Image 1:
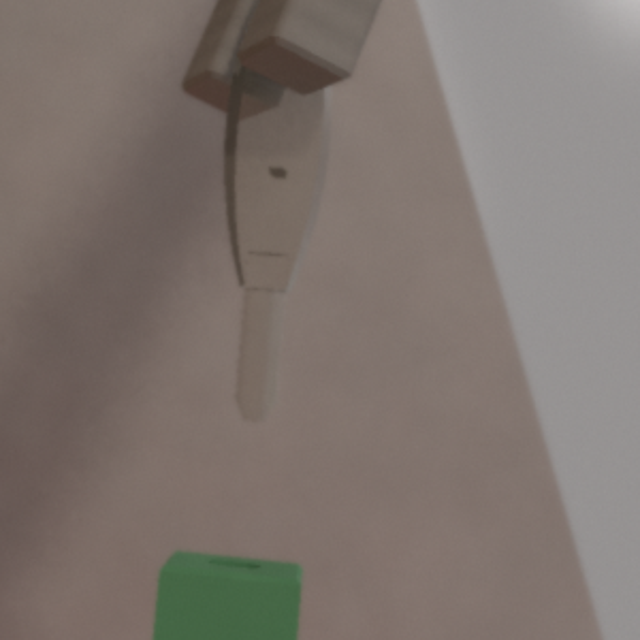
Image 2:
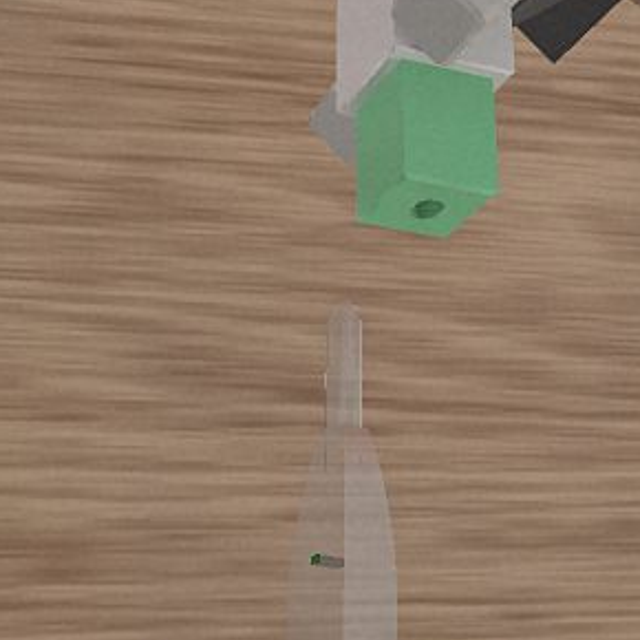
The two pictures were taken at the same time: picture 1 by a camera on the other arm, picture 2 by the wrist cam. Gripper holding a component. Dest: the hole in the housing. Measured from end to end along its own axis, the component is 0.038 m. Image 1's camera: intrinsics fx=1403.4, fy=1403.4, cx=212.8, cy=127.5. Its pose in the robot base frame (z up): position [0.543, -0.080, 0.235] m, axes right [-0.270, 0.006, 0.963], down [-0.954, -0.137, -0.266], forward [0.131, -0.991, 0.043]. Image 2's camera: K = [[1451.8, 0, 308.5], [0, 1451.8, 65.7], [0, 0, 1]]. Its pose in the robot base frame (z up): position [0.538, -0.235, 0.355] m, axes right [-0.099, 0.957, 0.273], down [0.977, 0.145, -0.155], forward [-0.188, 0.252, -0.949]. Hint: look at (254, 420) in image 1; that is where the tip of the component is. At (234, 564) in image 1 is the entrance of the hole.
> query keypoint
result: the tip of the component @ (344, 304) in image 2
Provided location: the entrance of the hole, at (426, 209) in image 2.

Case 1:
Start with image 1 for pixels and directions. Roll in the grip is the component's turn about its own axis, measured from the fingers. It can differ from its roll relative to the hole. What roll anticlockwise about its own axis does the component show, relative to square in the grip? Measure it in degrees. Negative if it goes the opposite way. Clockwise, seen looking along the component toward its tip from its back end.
-31
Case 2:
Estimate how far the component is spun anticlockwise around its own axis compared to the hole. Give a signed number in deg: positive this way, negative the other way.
-9
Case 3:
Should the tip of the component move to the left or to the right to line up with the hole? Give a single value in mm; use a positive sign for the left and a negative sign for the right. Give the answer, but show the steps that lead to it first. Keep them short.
Tip at (254, 420), hole at (234, 564)
Gap along the axis ≈ 10.5 mm
Pushed straight in, it lands at (242, 551)
Its miss has a component of 7.5 px to the right
Scale that way ≈ 12.69 px/mm
Offset = 7.5 / 12.69 = 0.6 mm
Final answer: 0.6
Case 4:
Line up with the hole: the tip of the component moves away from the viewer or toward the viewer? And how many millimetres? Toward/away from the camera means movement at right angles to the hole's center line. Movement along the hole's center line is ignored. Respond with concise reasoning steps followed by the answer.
Image 1: tip at (254, 420), hole at (234, 564)
Image 2: tip at (344, 304), hole at (426, 209)
Let g be the gap along the axis, d the offset away from image 1's camera, and s the offset to the right in image 1
s ≈ 0.6 mm
In image 1 it looks 11.5 mm out along the axis: 0.99 g + 0.14 d = 11.5
In image 2 it looks -7.1 mm across the axis (right is positive): -0.92 d + 0.4 s = -7.1
Solving: g = 10.5 mm, d = 8.0 mm
Final answer: 8.0 mm toward
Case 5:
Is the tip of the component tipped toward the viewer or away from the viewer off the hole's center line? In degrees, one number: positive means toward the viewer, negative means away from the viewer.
0
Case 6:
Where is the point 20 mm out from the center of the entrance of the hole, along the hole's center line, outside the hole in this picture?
(257, 300)
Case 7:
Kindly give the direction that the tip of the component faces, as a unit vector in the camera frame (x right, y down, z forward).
[-0.09, 0.98, -0.17]
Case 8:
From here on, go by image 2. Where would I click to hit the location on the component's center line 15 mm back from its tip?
(342, 484)
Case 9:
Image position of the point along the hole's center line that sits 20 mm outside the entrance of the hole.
(432, 429)
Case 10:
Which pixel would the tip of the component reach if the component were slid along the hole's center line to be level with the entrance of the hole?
(345, 192)
